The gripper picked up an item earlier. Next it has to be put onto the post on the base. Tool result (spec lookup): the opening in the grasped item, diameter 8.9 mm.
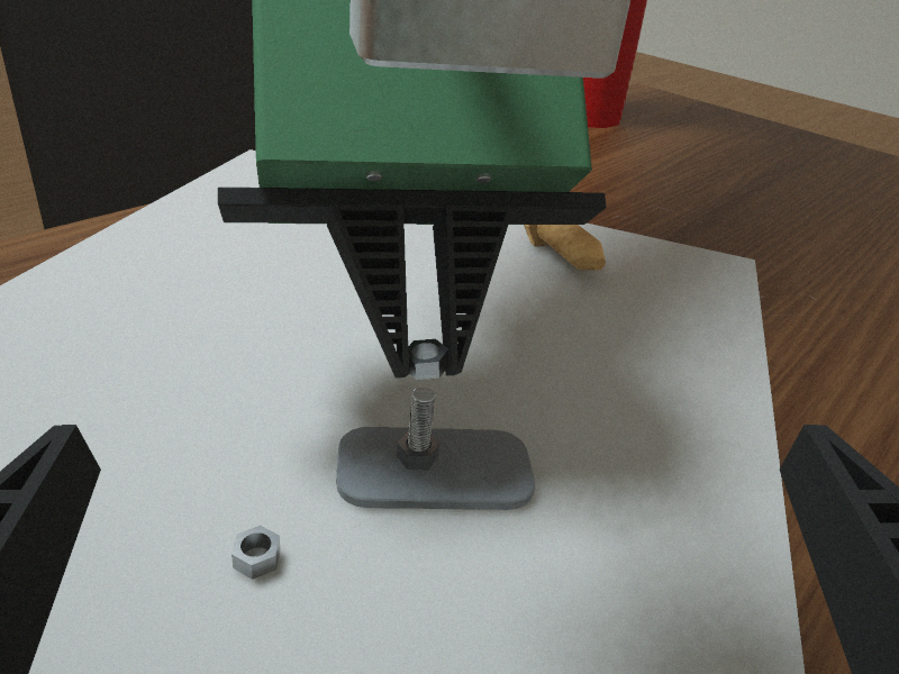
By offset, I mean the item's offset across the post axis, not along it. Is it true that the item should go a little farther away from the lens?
No
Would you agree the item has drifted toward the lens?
No
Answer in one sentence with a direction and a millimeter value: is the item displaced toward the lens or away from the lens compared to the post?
It is displaced 1.8 mm away from the lens.
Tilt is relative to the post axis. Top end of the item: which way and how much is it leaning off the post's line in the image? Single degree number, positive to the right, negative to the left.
-8°
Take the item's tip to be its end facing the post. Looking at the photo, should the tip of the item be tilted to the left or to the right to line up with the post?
To the left.
